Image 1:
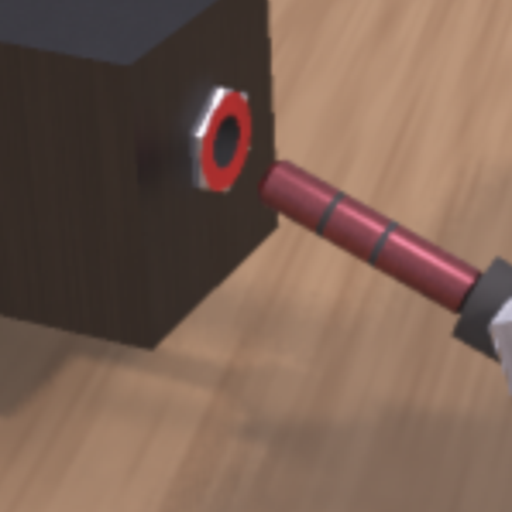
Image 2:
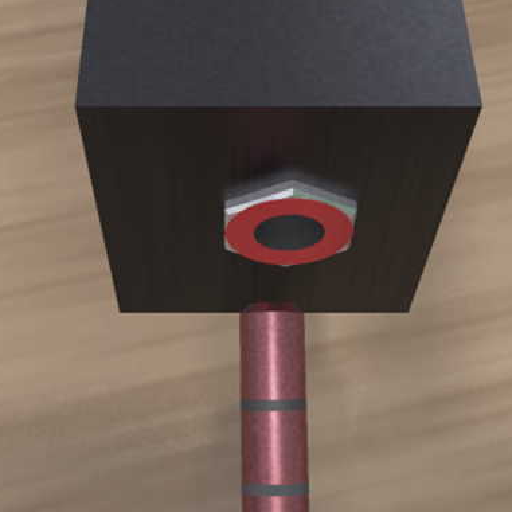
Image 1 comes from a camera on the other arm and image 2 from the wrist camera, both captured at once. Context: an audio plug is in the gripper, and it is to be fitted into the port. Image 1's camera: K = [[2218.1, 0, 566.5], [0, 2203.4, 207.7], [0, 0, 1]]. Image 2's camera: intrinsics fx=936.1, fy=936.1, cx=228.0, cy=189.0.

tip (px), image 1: (266, 177)
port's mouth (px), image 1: (226, 141)
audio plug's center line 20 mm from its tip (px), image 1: (405, 256)
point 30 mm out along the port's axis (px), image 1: (447, 185)
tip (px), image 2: (271, 304)
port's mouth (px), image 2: (289, 232)
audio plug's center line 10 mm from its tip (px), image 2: (273, 410)
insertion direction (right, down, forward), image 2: [0.00, -0.83, 0.56]
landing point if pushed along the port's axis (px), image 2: (270, 247)
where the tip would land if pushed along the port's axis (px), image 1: (220, 167)

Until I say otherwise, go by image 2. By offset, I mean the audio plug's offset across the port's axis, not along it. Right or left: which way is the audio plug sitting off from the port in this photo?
left

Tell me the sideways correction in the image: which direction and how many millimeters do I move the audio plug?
Right, 2 mm

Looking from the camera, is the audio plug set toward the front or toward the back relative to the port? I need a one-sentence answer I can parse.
It is set toward the back.

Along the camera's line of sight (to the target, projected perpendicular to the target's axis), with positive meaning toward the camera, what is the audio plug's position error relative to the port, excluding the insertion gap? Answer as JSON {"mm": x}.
{"mm": -3}

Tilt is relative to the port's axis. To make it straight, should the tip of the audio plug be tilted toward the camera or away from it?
The tip should be tilted 22° away from the camera.

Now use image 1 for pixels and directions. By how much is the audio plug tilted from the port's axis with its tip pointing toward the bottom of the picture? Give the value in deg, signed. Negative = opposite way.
-18

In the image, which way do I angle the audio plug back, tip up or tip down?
Tip down
